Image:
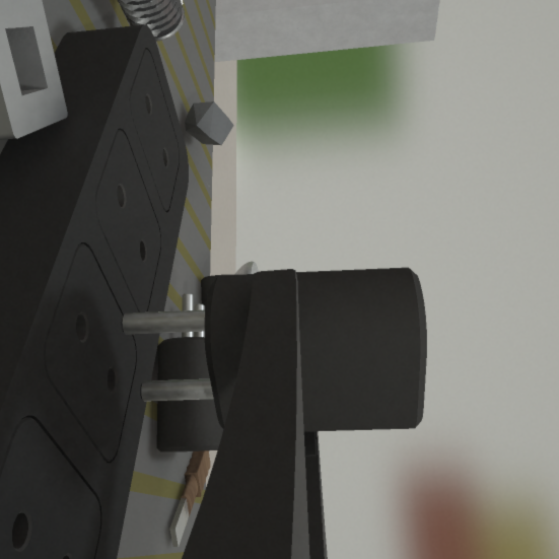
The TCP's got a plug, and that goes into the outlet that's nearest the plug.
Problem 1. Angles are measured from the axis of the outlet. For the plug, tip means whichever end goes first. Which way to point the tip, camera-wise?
Away from the camera.
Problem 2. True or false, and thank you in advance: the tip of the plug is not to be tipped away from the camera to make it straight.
False
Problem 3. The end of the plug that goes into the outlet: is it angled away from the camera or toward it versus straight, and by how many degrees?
Toward the camera, 2°
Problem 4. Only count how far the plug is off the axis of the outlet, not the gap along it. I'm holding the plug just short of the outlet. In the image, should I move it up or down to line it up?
up
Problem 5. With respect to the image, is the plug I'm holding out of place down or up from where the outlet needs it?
down
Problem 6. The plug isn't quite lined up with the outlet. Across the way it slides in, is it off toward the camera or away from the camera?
away
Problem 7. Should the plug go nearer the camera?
Yes
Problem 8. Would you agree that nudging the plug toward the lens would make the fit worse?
No
